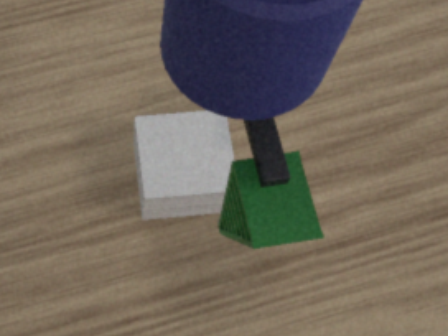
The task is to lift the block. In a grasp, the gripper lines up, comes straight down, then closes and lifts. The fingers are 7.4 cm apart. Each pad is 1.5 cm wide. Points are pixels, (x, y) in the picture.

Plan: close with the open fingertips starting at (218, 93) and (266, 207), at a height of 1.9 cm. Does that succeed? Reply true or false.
false
